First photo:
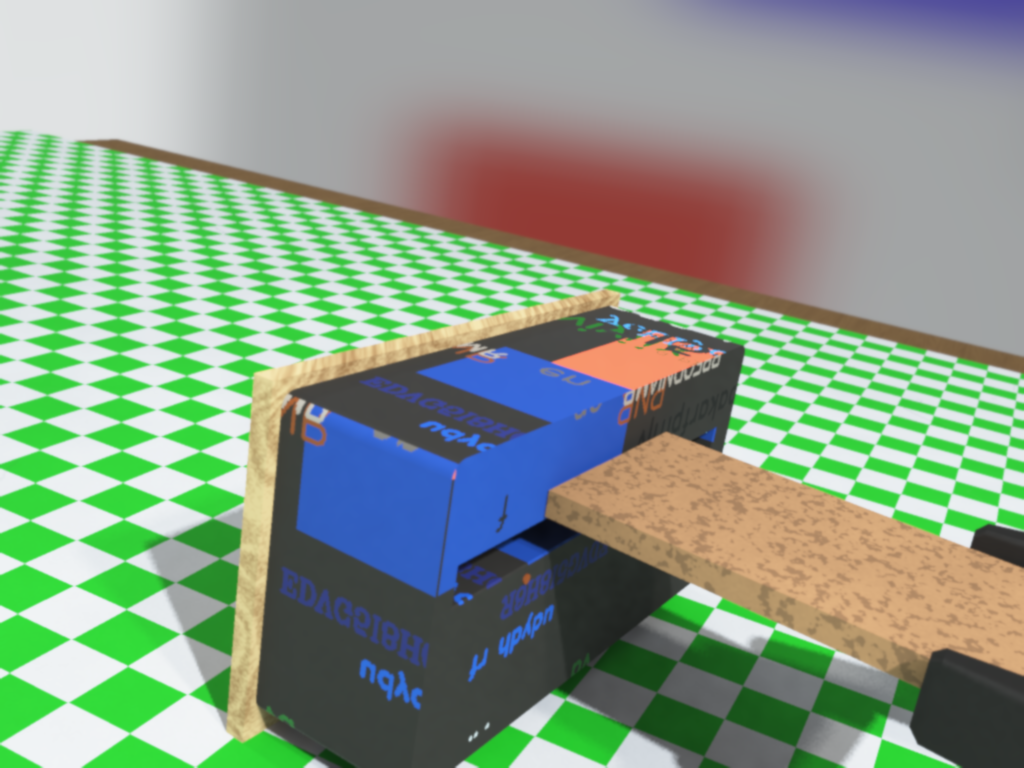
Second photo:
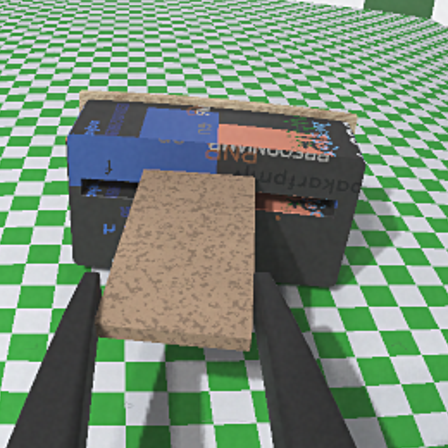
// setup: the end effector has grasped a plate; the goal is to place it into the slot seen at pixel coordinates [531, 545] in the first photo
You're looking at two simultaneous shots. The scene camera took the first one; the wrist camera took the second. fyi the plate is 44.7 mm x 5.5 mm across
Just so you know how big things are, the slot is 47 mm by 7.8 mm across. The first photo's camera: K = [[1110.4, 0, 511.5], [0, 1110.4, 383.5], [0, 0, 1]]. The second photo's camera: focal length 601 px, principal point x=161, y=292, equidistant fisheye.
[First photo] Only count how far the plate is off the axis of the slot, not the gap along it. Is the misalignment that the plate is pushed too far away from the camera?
Yes

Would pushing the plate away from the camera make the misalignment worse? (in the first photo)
Yes

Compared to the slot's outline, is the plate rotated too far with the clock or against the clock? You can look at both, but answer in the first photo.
against

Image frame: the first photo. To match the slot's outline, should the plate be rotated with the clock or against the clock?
with

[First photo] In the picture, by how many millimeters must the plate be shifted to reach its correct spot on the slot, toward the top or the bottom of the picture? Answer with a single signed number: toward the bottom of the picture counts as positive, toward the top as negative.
+18.9 mm

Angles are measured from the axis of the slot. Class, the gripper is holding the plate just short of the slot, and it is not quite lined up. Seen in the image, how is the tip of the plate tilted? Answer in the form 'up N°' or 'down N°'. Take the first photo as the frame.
up 1.6°

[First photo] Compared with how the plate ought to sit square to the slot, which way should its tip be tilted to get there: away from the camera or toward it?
Toward it

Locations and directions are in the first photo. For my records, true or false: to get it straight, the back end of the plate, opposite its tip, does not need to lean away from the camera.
False

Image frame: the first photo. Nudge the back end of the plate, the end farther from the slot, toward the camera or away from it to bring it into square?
Away from it
